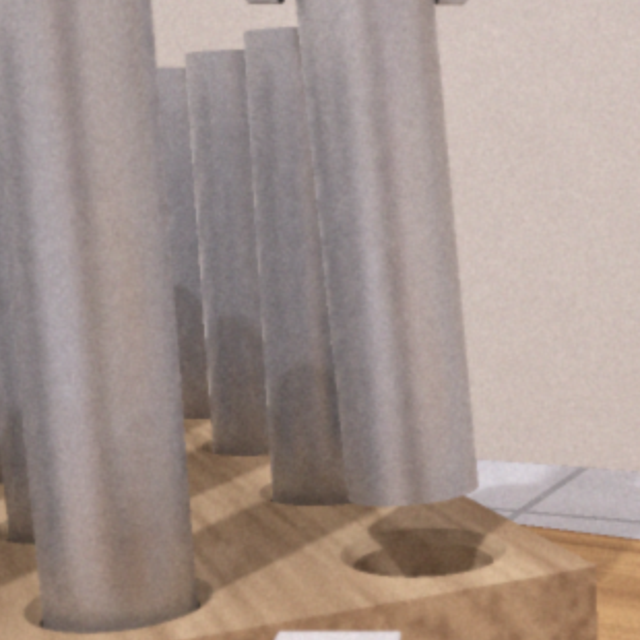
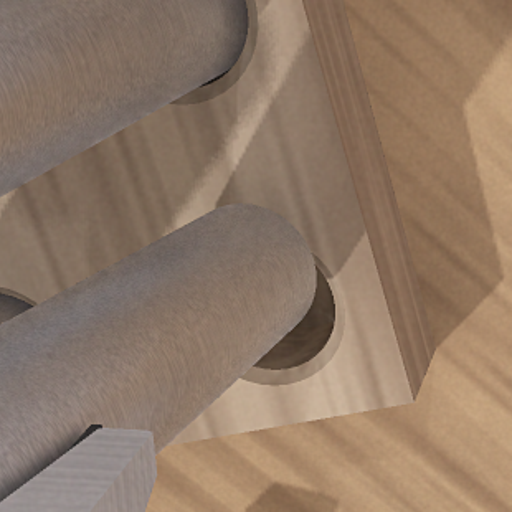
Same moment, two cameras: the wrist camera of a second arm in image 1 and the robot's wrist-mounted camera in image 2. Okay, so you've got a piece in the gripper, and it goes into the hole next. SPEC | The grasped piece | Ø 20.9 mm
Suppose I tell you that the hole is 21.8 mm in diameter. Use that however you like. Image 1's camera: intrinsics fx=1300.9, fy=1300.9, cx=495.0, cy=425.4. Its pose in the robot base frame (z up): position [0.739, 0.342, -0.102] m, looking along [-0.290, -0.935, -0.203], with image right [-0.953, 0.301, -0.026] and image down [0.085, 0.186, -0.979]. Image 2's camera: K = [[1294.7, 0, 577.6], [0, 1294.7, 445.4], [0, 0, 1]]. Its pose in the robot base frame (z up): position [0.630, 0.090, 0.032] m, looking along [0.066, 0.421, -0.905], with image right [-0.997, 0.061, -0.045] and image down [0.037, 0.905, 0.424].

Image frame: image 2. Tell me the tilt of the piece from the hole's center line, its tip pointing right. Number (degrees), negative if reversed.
3
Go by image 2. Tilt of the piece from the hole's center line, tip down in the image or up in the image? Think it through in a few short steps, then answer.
Tip at x=248, y=272
50 mm back along its center line: x=106, y=374
If it were straight, that would be at x=130, y=402
The difference has a component of 27.6 px up in the image
At about 8.1 px/mm, that's 27.6 / 8.1 = 3.4 mm
Its tail end leans asin(3.4 / 50) = 4° that way, so its tip points down in the image
Answer: down
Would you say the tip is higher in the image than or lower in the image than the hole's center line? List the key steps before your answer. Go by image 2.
Tip at x=248, y=272, hole at x=264, y=310
Gap along the axis ≈ 7.4 mm
Pushed straight in, it lands at x=261, y=258
Its miss has a component of 52.6 px up in the image
Scale that way ≈ 6.11 px/mm
Offset = 52.6 / 6.11 = 8.6 mm
Answer: higher
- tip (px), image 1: x=413, y=491
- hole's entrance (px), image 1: x=423, y=551
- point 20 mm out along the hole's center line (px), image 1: x=418, y=424
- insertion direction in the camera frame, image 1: [0.03, 0.98, 0.20]
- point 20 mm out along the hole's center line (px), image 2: x=228, y=356
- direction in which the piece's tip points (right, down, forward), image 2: [0.09, -0.36, 0.93]
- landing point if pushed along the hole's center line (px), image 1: x=415, y=536
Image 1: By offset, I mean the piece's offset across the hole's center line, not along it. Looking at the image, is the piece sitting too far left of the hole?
Yes
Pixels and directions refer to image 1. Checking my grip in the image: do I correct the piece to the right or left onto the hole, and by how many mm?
Right, 1.1 mm
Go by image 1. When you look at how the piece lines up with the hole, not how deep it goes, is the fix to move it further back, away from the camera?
No
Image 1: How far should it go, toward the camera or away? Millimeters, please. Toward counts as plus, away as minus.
+8.5 mm
